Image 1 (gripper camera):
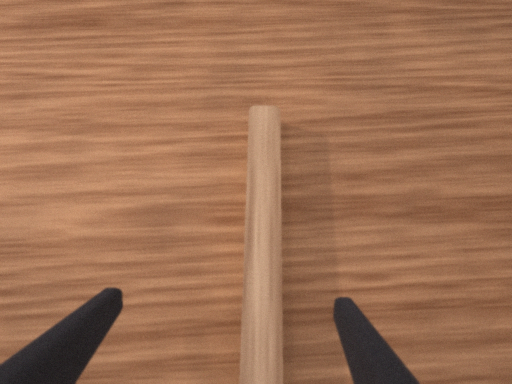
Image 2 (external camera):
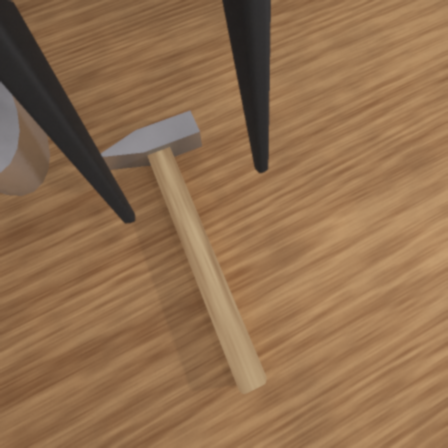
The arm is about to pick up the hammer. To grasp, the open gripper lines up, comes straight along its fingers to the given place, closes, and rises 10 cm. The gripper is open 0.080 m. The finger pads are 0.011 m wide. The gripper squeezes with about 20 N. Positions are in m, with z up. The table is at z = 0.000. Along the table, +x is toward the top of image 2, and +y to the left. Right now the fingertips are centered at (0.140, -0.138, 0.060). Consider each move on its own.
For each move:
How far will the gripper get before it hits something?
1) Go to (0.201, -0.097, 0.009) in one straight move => About 0.077 m
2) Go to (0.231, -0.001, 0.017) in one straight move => About 0.119 m
